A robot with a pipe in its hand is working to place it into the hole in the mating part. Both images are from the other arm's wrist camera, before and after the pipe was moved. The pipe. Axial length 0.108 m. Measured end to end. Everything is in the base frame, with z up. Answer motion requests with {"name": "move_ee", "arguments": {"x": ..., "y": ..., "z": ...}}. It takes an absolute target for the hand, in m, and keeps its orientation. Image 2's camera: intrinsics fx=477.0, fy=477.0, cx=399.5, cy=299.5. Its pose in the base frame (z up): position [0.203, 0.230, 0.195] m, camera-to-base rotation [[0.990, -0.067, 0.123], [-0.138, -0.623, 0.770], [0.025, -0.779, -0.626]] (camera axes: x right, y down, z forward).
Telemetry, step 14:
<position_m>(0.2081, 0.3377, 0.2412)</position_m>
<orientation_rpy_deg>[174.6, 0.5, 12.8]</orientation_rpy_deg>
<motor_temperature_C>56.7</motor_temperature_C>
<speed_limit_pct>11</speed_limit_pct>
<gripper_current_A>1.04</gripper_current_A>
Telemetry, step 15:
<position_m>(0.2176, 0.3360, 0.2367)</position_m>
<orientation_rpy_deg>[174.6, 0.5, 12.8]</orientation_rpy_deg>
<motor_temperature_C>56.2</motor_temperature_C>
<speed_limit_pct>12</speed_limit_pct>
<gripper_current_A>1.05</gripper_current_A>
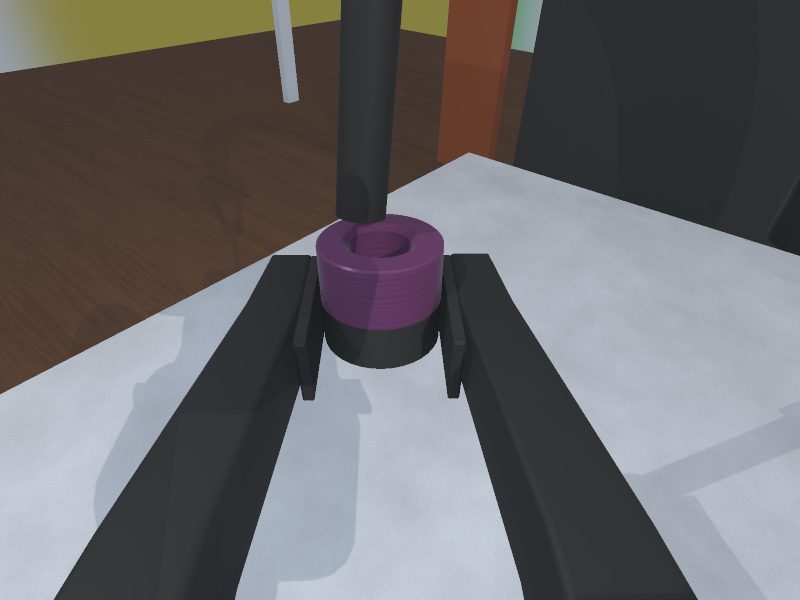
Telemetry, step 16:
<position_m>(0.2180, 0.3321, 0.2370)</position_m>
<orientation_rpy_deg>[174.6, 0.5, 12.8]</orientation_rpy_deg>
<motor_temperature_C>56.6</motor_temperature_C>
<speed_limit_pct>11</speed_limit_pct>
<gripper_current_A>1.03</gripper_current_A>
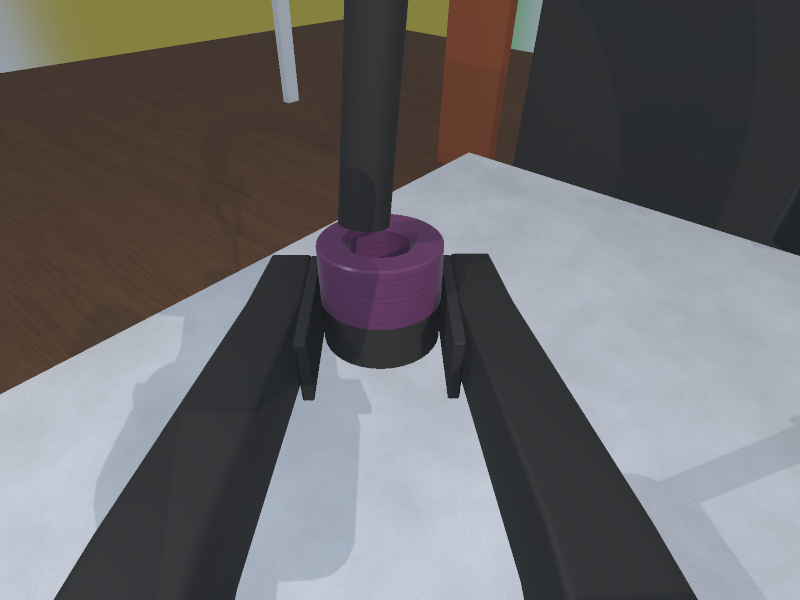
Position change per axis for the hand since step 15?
(0.0004, -0.0039, 0.0003)

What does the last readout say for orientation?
[174.6, 0.5, 12.8]

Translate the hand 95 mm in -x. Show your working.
Now at (0.2180, 0.3321, 0.2370)
Move by (-0.0950, 0.0000, 0.0000)
x: 0.2180 - 0.0950 = 0.1230
y: 0.3321 + 0.0000 = 0.3321
z: 0.2370 + 0.0000 = 0.2370
Final answer: {"name": "move_ee", "arguments": {"x": 0.1230, "y": 0.3321, "z": 0.2370}}
